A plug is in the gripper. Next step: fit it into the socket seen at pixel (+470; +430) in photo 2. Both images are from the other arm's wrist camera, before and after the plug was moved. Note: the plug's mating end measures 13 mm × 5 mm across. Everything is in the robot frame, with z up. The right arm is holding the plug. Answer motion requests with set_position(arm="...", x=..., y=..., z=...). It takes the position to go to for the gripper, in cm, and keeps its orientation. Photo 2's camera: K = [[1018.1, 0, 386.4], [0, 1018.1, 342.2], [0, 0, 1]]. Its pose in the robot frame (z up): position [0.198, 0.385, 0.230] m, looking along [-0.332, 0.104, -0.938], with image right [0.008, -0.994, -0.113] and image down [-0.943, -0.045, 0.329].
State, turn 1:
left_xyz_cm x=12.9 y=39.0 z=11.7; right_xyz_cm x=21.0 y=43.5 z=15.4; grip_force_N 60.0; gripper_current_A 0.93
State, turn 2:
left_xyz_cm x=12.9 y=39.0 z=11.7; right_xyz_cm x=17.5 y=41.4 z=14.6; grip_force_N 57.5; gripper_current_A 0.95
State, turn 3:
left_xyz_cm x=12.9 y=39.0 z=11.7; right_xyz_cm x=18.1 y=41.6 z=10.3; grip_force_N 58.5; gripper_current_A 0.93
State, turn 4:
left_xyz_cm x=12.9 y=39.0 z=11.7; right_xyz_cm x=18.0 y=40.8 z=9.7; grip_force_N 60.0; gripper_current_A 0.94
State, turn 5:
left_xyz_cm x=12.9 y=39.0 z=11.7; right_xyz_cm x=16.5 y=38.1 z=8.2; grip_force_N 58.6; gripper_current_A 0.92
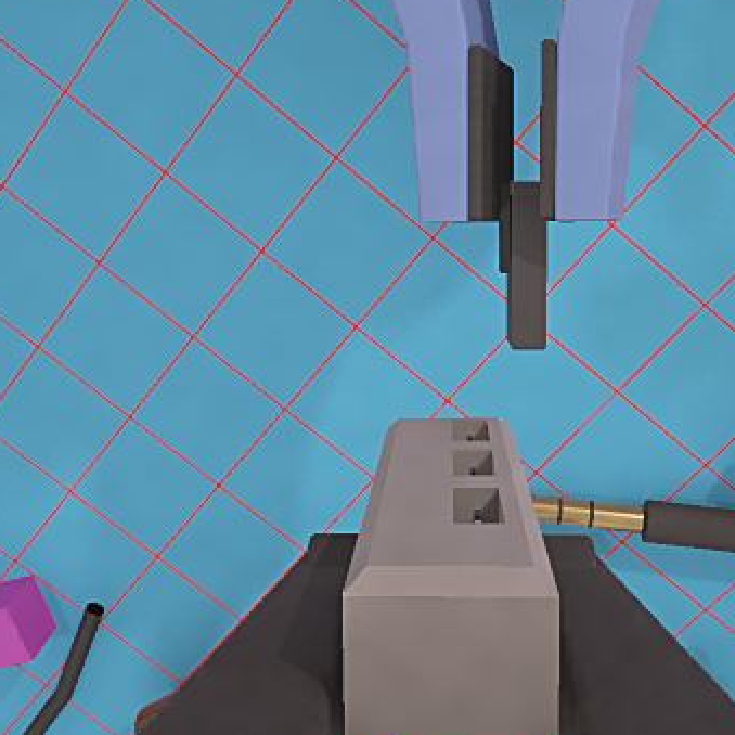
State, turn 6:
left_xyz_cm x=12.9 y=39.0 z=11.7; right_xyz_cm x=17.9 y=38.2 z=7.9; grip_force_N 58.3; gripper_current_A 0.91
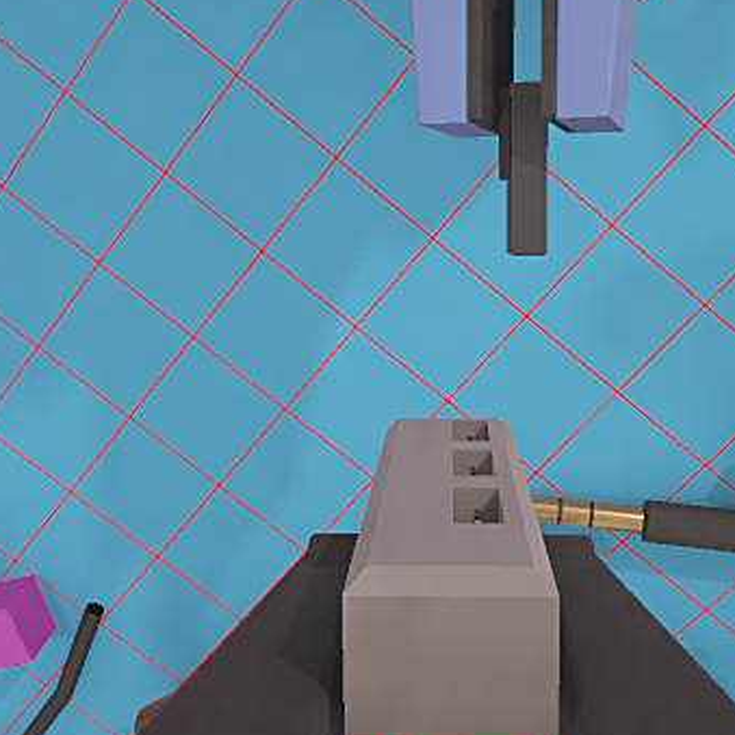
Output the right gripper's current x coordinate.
17.9

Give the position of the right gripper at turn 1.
x=21.0 y=43.5 z=15.4
